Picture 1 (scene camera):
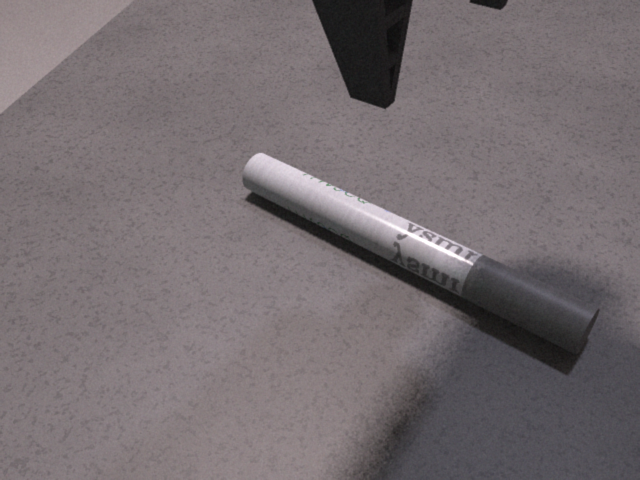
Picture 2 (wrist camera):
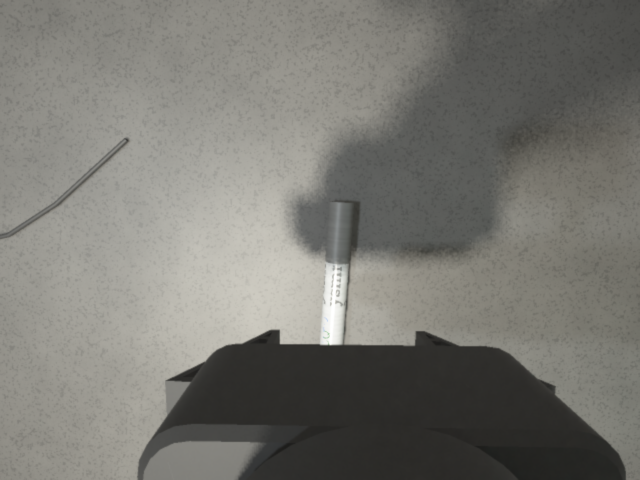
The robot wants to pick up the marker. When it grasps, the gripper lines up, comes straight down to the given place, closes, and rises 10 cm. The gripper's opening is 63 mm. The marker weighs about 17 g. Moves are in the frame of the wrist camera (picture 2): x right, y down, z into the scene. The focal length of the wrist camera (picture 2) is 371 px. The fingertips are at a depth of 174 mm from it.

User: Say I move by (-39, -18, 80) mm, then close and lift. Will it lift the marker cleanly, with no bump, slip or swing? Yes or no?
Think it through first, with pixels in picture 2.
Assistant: Open fingertips: (236, 282) and (328, 283)
Their height above the table: 6 mm
Way in: a finger hits the marker at (334, 294).
Answer: No

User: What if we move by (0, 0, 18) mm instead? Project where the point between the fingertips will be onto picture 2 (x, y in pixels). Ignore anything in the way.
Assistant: (344, 330)

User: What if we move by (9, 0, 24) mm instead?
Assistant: (360, 328)

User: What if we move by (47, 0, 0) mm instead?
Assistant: (448, 340)

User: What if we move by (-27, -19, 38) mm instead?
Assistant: (295, 289)
